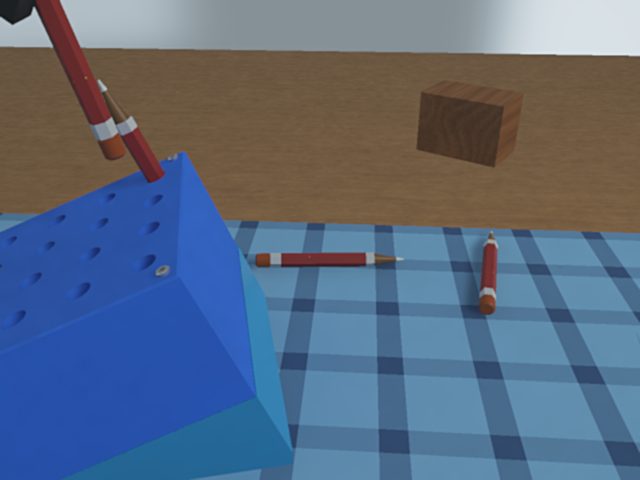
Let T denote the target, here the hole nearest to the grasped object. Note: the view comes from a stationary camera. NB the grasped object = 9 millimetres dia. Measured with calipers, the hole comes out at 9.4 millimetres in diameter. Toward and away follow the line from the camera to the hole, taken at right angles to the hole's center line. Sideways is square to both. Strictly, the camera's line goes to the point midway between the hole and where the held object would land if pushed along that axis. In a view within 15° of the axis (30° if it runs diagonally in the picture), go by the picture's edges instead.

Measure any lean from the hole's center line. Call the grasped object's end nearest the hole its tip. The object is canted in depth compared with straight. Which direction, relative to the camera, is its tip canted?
Away from the camera

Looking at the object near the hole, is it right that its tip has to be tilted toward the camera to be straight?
Yes

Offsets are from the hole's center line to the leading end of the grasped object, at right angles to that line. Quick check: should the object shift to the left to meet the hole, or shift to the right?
It should shift to the right.

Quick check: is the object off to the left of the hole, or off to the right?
It's off to the left.

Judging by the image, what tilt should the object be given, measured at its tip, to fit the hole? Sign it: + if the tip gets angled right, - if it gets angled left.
7°

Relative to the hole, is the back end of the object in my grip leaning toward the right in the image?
Yes

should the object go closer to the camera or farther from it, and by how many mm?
closer to the camera, 3.9 mm
